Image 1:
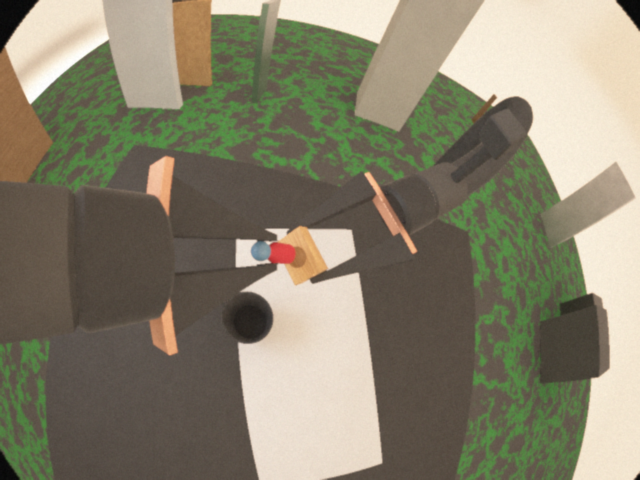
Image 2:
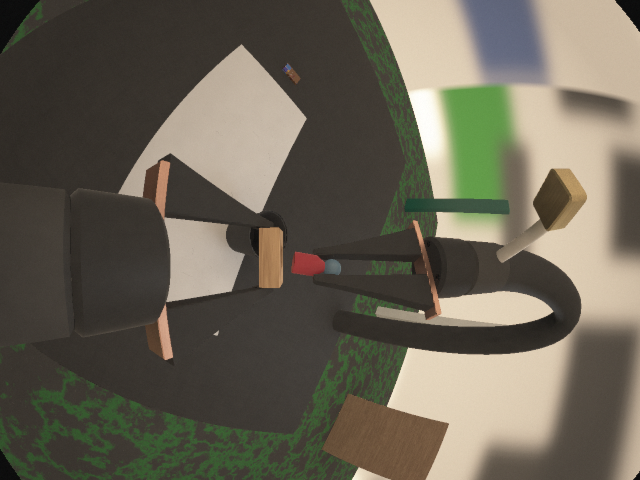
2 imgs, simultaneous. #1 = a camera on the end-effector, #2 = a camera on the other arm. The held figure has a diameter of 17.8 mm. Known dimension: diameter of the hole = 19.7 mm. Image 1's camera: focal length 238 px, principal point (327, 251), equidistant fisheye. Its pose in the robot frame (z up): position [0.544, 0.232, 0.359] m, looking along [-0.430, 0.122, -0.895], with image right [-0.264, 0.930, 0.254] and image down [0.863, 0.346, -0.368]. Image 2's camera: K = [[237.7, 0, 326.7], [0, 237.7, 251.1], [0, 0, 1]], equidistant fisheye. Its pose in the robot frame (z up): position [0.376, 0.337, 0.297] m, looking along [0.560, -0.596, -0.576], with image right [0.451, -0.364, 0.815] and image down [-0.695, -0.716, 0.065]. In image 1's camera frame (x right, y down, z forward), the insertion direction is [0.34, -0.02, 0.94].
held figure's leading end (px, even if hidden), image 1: (288, 254)
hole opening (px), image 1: (296, 257)
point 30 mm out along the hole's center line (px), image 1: (279, 258)
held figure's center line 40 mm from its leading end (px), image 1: (254, 250)
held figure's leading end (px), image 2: (293, 262)
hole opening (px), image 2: (281, 256)
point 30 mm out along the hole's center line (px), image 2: (318, 256)
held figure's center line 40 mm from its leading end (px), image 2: (339, 269)
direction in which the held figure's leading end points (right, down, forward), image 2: [-0.96, -0.17, -0.23]
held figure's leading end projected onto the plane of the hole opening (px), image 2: (281, 262)
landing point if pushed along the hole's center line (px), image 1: (293, 253)
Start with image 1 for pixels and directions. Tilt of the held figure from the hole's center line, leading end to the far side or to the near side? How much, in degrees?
near side, 10°
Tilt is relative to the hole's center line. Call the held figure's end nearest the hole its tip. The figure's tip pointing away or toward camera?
toward
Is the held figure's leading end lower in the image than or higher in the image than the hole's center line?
higher
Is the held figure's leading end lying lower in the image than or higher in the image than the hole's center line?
higher
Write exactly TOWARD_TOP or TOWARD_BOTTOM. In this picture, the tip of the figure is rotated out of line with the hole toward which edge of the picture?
TOWARD_BOTTOM
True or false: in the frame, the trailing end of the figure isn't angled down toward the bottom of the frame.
True
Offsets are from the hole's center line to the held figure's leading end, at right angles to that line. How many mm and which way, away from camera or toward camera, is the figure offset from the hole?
3.5 mm away from the camera.
